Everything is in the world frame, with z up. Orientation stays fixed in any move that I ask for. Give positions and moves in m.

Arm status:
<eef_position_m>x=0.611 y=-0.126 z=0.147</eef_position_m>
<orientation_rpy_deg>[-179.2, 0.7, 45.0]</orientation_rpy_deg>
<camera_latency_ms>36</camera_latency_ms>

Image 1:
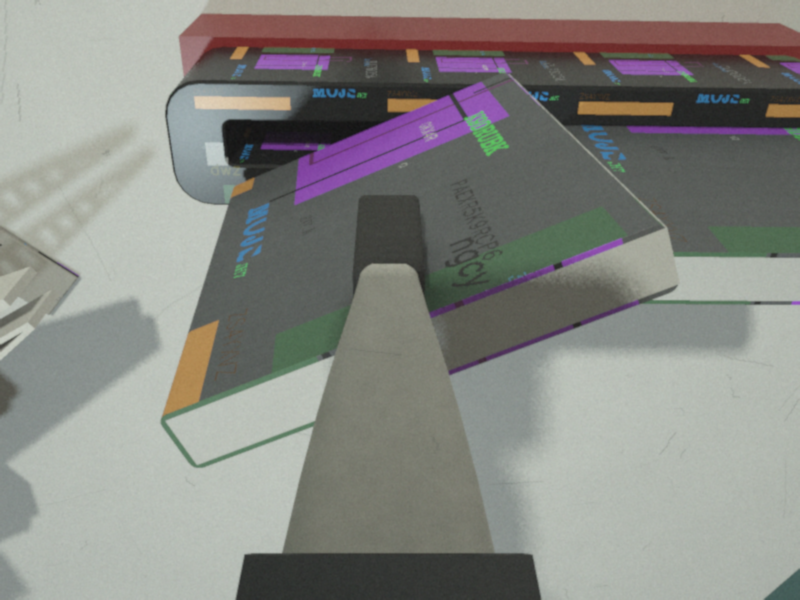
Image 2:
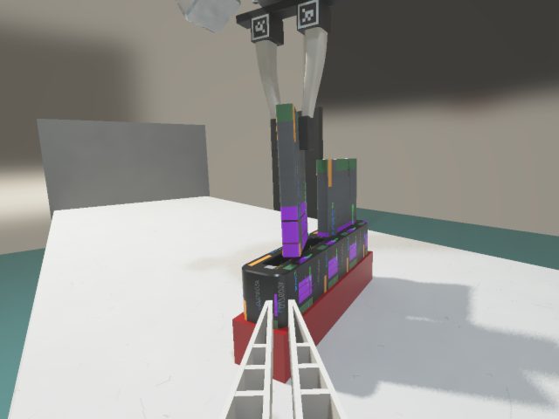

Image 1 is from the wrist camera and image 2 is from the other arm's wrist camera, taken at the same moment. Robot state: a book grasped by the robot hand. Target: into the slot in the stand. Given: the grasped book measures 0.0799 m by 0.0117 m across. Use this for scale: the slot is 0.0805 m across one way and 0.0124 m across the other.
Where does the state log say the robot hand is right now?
x=0.611 y=-0.126 z=0.147

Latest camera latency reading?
36 ms
